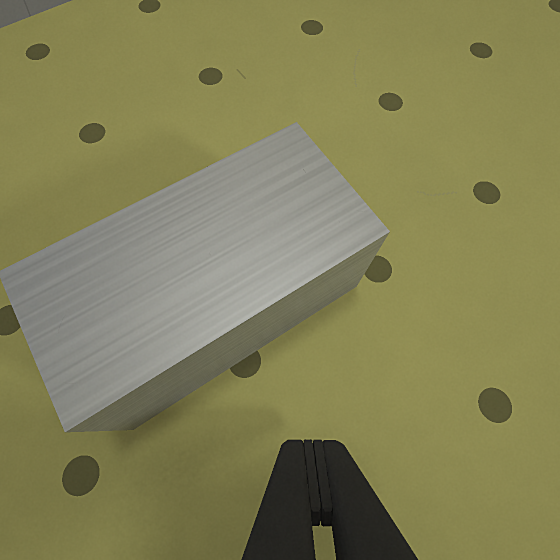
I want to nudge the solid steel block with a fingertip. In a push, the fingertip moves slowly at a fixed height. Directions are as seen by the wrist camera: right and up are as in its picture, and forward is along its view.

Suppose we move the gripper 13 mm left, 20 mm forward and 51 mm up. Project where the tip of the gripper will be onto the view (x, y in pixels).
[261, 245]

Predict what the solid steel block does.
It slides, and turns counterclockwise by about 35° (seen from above).
